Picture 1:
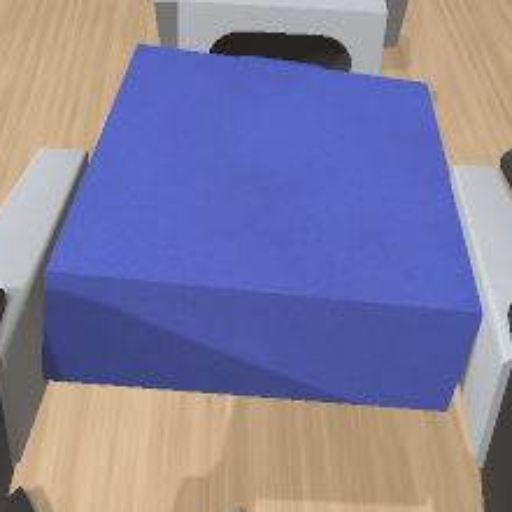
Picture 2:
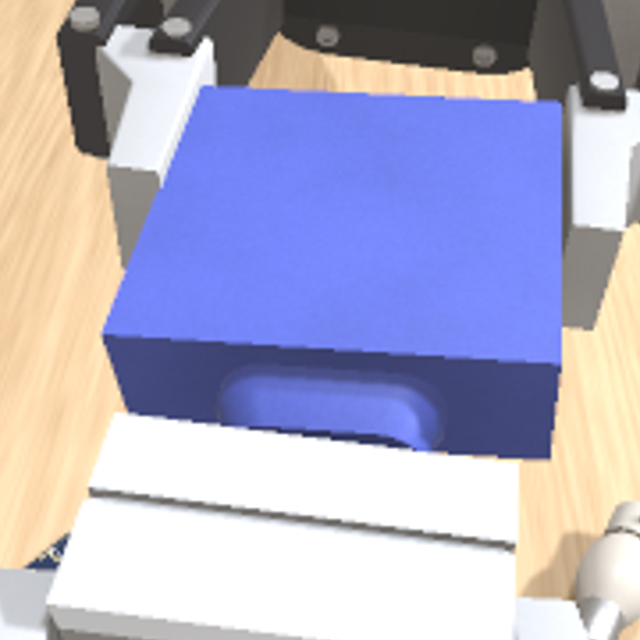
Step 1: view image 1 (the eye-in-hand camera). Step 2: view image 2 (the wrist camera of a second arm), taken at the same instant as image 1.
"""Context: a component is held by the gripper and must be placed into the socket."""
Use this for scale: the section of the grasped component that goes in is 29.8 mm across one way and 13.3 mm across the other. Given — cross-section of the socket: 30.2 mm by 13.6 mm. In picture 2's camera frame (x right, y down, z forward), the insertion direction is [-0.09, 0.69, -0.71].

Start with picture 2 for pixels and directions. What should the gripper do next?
Roll the component 6° counterclockwise, as seen from its rear end. Then slide it straight in.

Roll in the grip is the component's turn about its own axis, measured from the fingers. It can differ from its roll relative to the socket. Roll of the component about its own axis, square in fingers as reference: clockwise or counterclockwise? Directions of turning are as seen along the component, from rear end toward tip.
Clockwise
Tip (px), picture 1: (279, 81)
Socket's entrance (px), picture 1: (280, 62)
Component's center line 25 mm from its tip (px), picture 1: (273, 163)
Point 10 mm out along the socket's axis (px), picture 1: (278, 89)
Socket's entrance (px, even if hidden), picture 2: (314, 505)
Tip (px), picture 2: (323, 455)
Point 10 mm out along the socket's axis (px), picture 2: (327, 436)
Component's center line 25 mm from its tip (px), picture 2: (350, 306)
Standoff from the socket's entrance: 7.1 mm
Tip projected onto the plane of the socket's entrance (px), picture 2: (313, 505)
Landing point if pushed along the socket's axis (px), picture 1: (280, 62)
